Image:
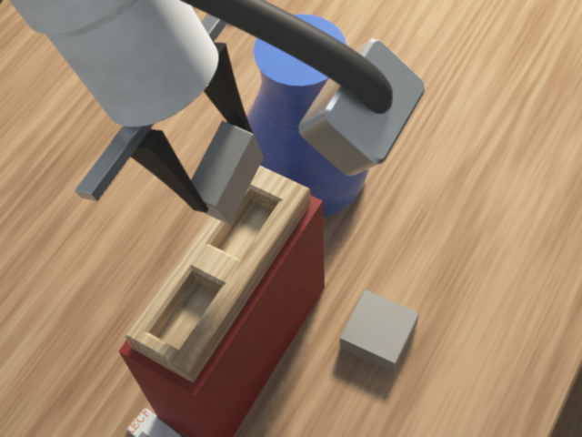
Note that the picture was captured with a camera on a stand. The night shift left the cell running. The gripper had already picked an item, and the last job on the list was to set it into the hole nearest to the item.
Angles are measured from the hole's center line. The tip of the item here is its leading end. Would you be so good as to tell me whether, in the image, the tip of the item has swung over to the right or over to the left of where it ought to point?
It has swung 6° over to the right.
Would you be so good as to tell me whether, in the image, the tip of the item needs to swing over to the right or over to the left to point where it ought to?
It needs to swing 6° over to the left.
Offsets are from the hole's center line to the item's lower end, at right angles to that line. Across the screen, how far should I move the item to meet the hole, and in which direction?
3 mm to the right
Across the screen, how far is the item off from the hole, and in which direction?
3 mm to the left
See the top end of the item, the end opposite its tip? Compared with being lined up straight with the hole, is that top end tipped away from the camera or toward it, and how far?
Toward the camera, 17 degrees.
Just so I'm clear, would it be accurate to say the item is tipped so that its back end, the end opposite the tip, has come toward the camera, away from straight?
Yes
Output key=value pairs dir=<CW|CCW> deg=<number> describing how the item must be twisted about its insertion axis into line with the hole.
dir=CW deg=3
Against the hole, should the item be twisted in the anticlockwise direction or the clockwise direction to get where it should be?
clockwise
